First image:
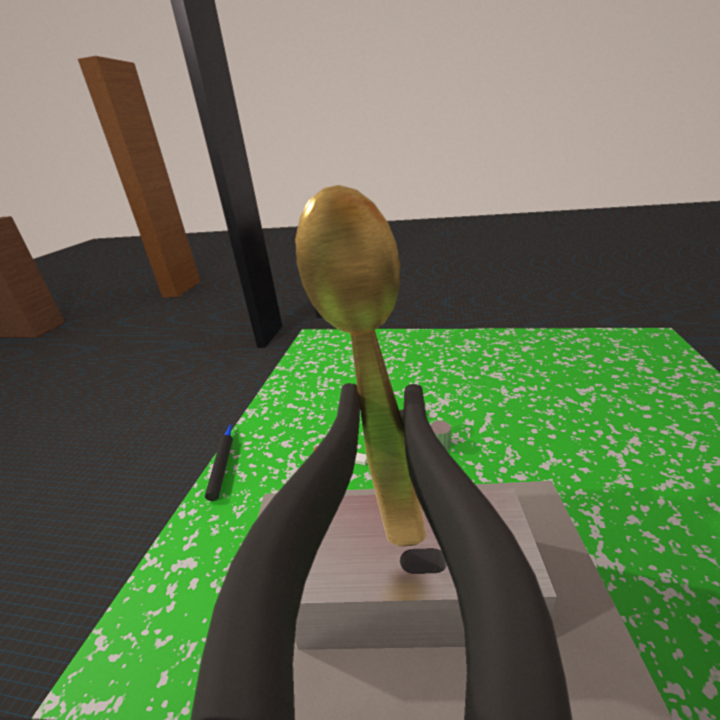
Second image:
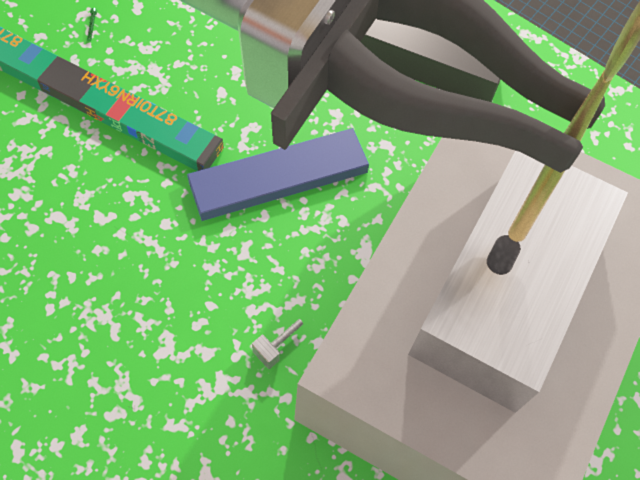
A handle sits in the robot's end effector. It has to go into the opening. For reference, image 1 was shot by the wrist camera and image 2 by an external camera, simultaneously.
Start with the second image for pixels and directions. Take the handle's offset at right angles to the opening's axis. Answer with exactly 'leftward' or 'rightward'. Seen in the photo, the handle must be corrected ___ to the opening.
leftward

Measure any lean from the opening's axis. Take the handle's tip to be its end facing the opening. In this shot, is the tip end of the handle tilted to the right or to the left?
It's tilted to the left.

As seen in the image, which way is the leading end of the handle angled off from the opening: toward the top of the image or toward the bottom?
bottom

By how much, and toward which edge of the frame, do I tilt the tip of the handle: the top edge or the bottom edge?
5° toward the top edge

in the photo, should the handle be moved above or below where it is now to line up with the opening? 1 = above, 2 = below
2

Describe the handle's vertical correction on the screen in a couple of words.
Move it down

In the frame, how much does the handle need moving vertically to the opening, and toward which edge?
5.3 mm, toward the bottom edge
